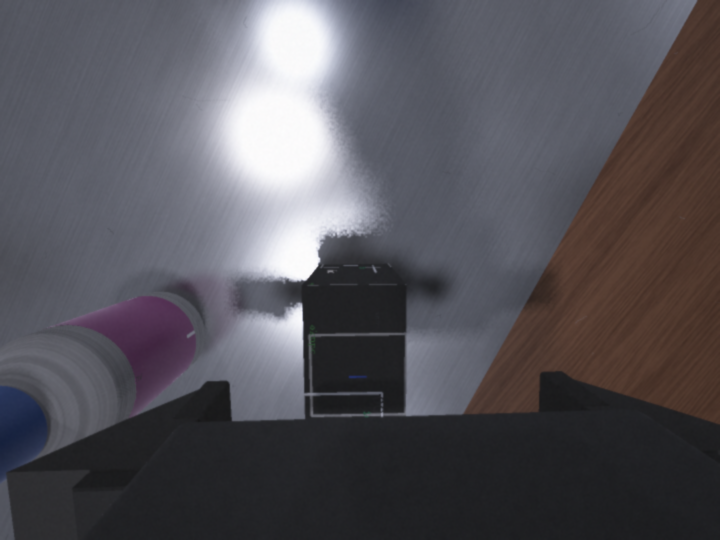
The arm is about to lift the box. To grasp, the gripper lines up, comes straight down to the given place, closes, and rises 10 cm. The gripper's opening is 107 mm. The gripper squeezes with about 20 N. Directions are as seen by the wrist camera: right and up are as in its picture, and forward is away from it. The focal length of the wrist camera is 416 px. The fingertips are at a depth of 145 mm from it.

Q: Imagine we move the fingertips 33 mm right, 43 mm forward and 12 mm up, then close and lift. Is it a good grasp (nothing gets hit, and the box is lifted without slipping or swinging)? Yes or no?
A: No

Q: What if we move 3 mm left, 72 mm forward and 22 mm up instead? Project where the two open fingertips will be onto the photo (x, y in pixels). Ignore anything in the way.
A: [267, 314] and [473, 309]

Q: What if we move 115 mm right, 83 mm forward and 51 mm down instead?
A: [489, 447] and [683, 441]
